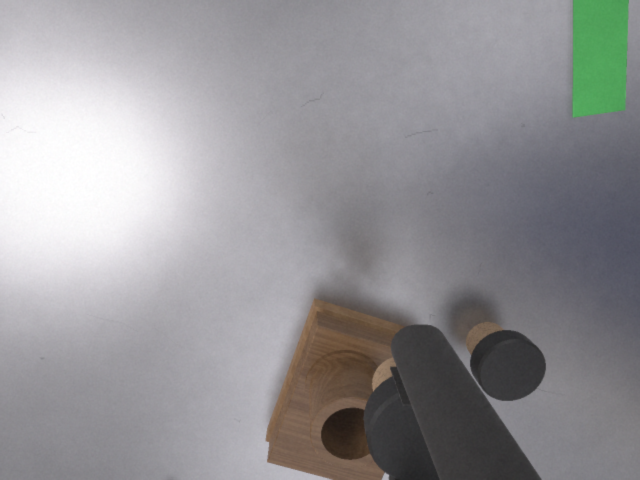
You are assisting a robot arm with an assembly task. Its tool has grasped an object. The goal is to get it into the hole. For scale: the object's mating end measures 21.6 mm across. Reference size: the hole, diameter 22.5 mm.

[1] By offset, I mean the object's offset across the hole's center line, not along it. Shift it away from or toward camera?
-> Away
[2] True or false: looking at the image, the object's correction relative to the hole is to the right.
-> False
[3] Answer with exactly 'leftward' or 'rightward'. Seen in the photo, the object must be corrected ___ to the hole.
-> leftward
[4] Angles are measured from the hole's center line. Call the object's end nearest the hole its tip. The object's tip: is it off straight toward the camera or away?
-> Away, by 2°.
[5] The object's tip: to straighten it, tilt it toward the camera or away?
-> Toward, by 2°.
